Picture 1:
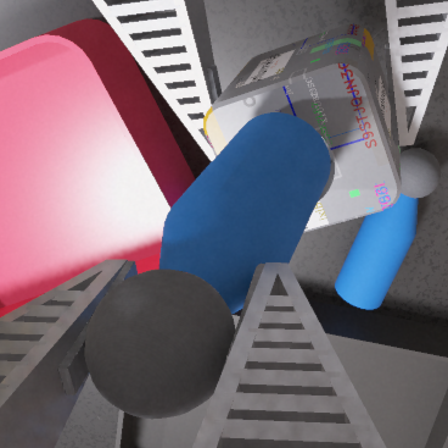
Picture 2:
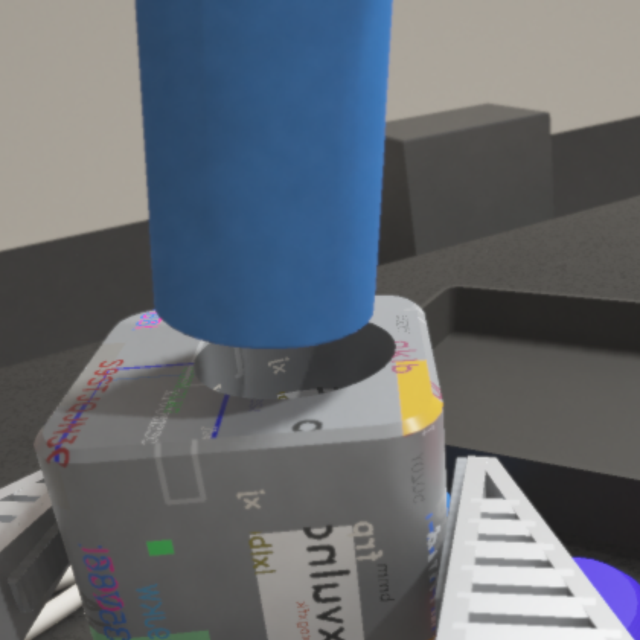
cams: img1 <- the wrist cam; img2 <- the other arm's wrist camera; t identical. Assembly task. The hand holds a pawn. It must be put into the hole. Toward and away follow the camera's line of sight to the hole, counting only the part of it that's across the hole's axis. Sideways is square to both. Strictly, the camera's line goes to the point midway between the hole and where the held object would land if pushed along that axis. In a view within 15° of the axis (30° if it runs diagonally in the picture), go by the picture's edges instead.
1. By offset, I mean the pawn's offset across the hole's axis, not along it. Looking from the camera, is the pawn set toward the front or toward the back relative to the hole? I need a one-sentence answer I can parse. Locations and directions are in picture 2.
It is set toward the front.
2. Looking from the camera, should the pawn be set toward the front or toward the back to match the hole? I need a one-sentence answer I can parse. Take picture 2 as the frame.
It should be set toward the back.
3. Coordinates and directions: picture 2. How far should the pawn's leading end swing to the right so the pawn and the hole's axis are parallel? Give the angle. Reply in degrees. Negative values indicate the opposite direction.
7
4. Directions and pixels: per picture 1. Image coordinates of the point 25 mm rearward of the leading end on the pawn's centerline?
(250, 208)
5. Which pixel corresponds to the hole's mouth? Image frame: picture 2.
(296, 352)
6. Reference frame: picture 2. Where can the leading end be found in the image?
(267, 307)
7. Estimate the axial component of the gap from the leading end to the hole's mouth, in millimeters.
8
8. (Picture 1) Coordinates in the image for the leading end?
(281, 159)
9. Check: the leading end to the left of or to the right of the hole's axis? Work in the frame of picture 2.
Left
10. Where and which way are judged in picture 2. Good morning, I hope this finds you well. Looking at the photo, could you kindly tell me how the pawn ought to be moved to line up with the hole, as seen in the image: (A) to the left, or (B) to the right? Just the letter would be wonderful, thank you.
B
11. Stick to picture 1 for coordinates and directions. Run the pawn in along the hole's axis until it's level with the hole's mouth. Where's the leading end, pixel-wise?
(286, 147)
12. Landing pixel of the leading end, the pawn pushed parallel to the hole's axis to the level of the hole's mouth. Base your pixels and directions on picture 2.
(276, 370)
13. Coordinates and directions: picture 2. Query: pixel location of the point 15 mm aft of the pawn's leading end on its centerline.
(267, 179)
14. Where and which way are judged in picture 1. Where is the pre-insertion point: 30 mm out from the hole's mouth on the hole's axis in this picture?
(266, 220)
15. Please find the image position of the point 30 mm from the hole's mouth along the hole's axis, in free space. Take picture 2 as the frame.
(265, 107)
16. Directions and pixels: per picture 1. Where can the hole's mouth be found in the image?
(286, 167)
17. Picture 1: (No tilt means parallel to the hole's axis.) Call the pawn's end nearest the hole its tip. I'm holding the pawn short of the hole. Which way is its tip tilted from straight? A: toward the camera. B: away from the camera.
A
